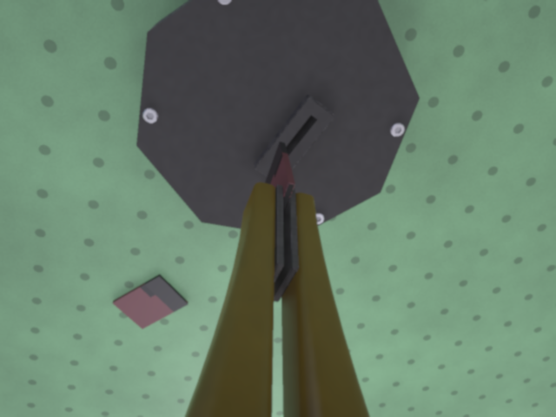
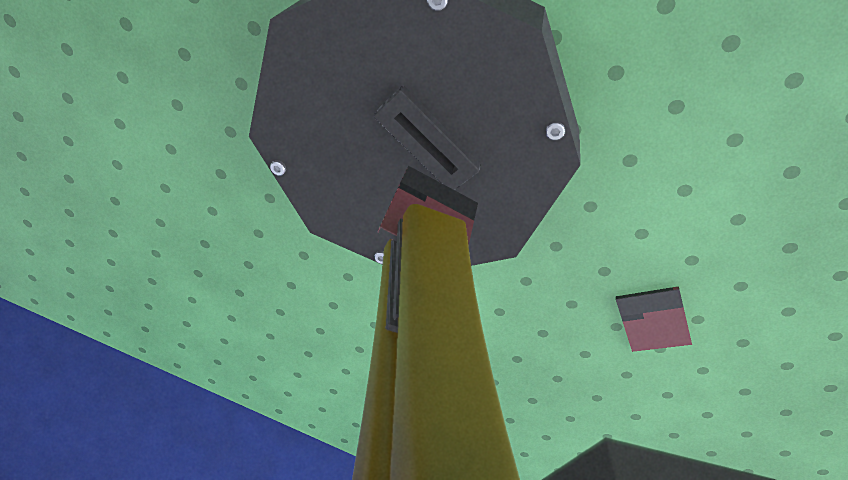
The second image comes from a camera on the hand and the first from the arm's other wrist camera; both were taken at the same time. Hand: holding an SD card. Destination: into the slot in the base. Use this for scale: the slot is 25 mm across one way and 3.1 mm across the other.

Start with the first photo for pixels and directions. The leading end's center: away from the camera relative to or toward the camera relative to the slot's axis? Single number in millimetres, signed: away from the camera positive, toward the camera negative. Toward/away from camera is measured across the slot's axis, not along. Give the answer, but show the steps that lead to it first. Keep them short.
The first photo: leading end at (271, 170), slot at (293, 143)
The second photo: leading end at (442, 186), slot at (426, 144)
Let g be the gap along the axis, d the offset away from the first photo's camera, and s the offset to the right in the first photo
s ≈ -10.1 mm
In the first photo it looks 7.5 mm out along the axis: 0.4 g + 0.92 d + 0.07 s = 7.5
In the second photo it looks 9.6 mm out along the axis: 0.5 g - 0.37 d - 0.79 s = 9.6
Solving: g = 7.4 mm, d = 5.7 mm
So: 5.7
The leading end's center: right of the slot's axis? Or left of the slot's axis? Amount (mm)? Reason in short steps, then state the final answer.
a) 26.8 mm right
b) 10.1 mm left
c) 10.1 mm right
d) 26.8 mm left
Leading end at (271, 170), slot at (293, 143)
Gap along the axis ≈ 7.5 mm
Pushed straight in, it lands at (270, 162)
Its miss has a component of 26.3 px left
Scale that way ≈ 2.61 px/mm
Offset = 26.3 / 2.61 = 10.1 mm
So: b
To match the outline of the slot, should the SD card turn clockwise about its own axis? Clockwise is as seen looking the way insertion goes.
yes
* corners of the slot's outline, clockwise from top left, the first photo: (311, 114), (317, 119), (277, 169), (270, 165)
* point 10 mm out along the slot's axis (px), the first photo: (296, 154)
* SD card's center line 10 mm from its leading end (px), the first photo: (273, 183)
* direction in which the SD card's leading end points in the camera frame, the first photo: [-0.08, -0.52, 0.85]
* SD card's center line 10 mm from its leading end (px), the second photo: (436, 204)
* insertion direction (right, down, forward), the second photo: [0.21, -0.60, 0.77]
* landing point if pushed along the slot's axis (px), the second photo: (446, 174)
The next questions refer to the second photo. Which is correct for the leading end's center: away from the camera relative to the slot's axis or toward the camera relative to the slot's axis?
away
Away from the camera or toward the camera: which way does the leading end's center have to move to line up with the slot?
toward
